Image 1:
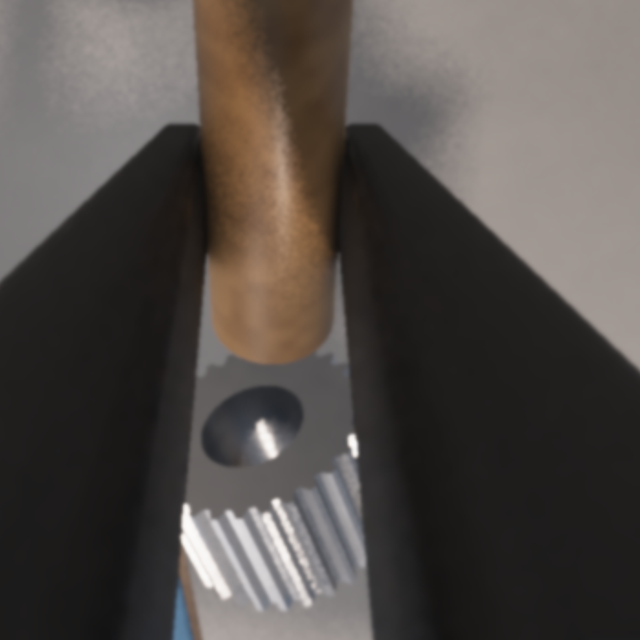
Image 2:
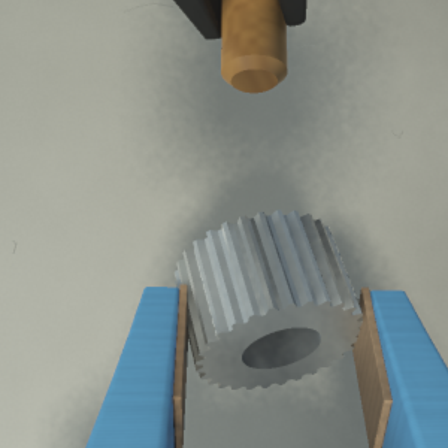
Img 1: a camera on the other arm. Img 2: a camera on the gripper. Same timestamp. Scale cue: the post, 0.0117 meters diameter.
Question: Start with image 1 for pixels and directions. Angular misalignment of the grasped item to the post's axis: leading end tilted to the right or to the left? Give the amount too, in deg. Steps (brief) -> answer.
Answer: Leading end at [251, 425]
10 mm back along its center line: [276, 479]
If it were straight, that would be at [252, 470]
The difference has a component of 23.9 px to the right
At about 7.94 px/mm, that's 23.9 / 7.94 = 3.0 mm
Its rear end leans asin(3.0 / 10) = 17° that way, so its leading end points to the left
Answer: Left, 17°
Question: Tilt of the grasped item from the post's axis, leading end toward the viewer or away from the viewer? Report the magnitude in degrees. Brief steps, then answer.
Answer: Leading end at [251, 425]
10 mm back along its center line: [276, 479]
If it were straight, that would be at [252, 470]
The difference has a component of 12.4 px toward the viewer
At about 6.97 px/mm, that's 12.4 / 6.97 = 1.8 mm
Its rear end leans asin(1.8 / 10) = 10° that way, so its leading end points away from the viewer
Answer: Away, 10°
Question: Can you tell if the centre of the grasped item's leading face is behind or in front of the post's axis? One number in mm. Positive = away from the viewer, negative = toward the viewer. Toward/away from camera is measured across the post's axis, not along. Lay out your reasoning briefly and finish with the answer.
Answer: Image 1: leading end at [251, 425], post at [272, 326]
Image 2: leading end at [254, 260], post at [254, 81]
Let g be the gap along the axis, d the offset away from image 1's camera, and s the offset to the right in image 1
s ≈ -2.4 mm
In image 1 it looks 11.8 mm out along the axis: 0.63 g - 0.78 d - 0.01 s = 11.8
In image 2 it looks 30.4 mm out along the axis: 0.86 g + 0.5 d - 0.12 s = 30.4
Solving: g = 29.8 mm, d = 9.0 mm
Answer: 9.0
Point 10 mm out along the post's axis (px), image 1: [272, 388]
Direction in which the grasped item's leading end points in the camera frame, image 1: [-0.30, -0.79, -0.53]
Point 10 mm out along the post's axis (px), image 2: [254, 132]
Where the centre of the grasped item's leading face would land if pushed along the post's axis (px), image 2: [253, 107]
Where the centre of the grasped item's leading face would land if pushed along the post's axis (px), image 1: [247, 257]
